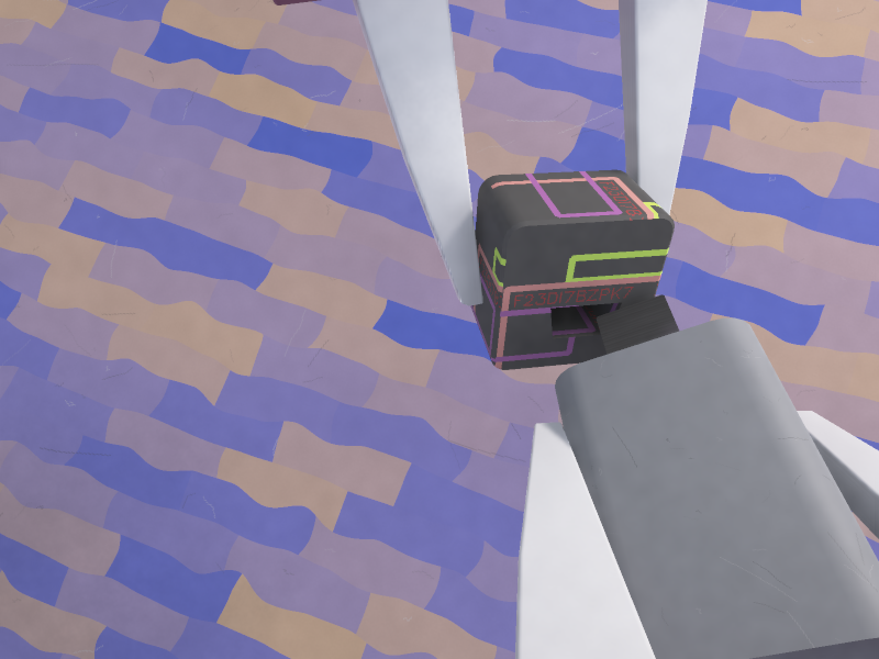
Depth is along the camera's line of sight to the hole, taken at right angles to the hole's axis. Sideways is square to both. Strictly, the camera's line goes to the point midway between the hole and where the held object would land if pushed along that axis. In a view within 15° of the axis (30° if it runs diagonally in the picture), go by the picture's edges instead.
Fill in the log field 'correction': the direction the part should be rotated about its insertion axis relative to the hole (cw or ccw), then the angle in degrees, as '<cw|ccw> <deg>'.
cw 28
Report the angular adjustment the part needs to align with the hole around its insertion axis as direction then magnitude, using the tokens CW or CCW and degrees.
CW 28
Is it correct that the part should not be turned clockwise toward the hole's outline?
No
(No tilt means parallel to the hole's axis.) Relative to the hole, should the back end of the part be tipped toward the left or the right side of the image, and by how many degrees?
Toward the right side, 11 degrees
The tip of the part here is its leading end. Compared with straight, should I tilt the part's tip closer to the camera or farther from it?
Farther from the camera.
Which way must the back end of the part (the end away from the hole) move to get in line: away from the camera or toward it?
Toward it
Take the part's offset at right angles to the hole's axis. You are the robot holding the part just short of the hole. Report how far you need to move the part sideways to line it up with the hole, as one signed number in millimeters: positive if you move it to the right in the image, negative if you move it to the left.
-8.8 mm
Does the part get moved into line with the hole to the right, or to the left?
left
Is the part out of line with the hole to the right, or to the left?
right
